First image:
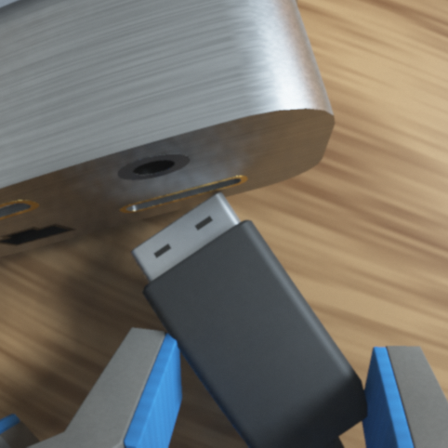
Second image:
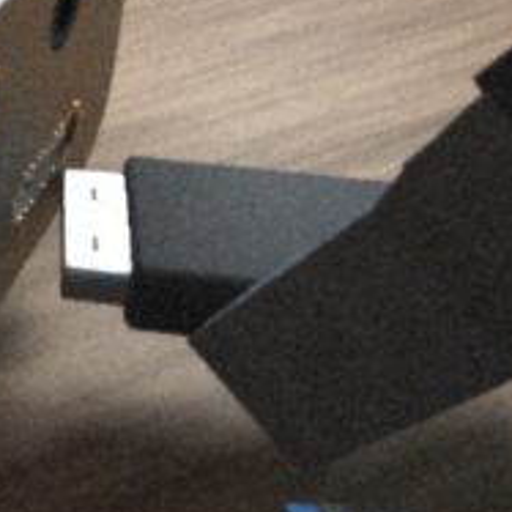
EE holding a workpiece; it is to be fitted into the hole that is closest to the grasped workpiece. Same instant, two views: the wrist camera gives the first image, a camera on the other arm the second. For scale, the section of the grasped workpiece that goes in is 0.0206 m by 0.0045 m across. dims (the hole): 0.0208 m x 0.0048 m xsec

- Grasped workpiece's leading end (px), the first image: [175, 223]
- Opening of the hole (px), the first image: [183, 194]
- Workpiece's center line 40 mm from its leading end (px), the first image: [297, 402]
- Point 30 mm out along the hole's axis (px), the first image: [225, 363]
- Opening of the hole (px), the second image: [47, 164]
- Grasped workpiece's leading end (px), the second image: [61, 230]
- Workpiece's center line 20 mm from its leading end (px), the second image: [246, 251]
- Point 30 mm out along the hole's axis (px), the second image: [329, 245]
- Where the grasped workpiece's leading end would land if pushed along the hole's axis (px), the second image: [32, 220]
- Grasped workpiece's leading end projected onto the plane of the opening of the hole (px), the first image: [171, 205]

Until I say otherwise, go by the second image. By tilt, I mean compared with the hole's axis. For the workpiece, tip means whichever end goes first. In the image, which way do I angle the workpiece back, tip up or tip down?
Tip up

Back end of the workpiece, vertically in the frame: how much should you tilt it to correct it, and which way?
10.9°, down

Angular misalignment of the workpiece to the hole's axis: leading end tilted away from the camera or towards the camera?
Towards

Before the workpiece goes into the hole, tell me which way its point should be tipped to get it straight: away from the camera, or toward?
Away
